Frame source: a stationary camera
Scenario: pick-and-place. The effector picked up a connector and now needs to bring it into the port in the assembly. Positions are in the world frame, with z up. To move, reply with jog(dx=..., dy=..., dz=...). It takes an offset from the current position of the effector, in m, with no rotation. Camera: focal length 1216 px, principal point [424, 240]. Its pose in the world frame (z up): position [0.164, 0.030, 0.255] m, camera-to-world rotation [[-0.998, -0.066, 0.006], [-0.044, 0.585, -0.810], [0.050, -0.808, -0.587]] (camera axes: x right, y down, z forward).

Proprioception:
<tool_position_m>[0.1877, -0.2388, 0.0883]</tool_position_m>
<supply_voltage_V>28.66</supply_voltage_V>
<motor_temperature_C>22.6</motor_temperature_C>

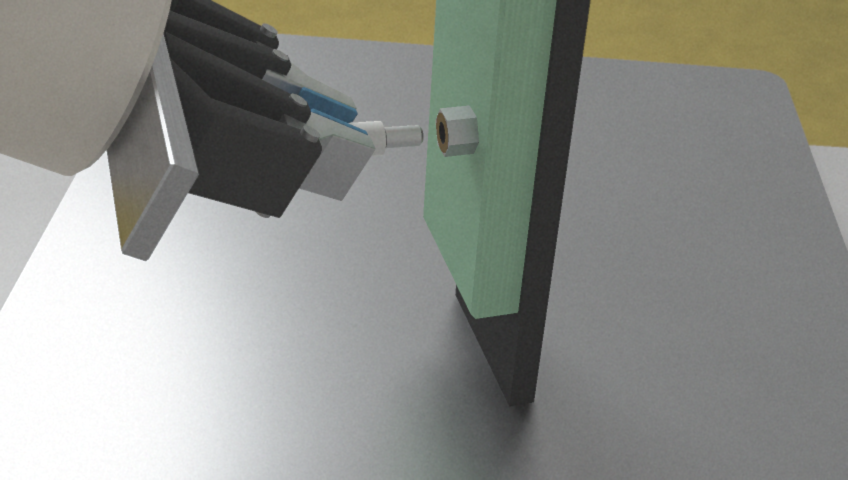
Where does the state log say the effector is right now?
[0.1877, -0.2388, 0.0883]

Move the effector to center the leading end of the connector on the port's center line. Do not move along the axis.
jog(dx=-0.0001, dy=0.0004, dz=0.0004)
